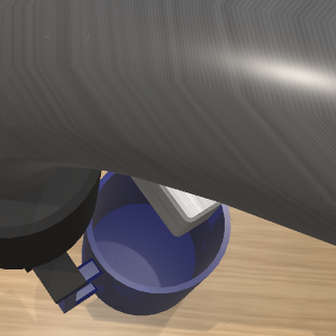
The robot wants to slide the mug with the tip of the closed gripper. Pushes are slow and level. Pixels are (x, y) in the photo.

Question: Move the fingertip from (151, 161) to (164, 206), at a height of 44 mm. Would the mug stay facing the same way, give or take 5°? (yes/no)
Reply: no
